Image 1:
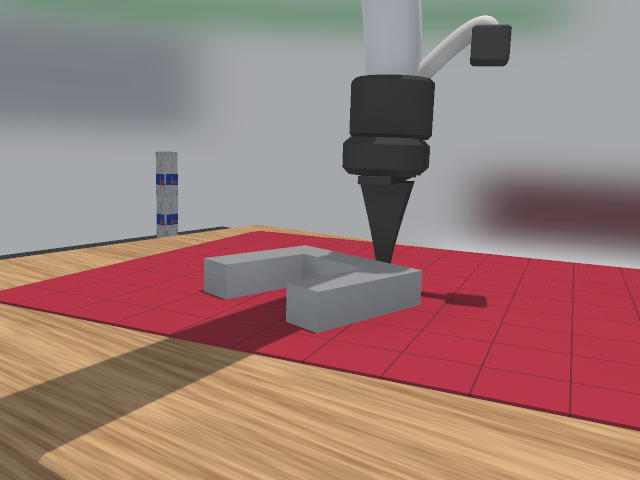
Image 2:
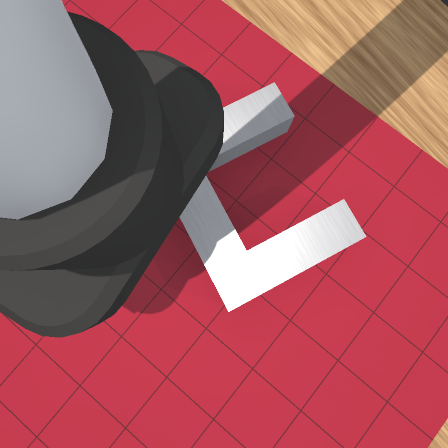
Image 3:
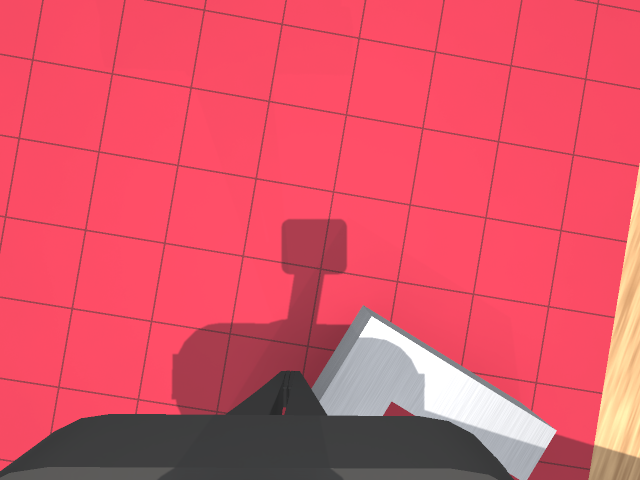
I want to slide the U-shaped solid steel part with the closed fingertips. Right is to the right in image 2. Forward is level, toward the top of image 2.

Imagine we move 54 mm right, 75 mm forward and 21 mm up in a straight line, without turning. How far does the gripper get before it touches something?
About 9 mm
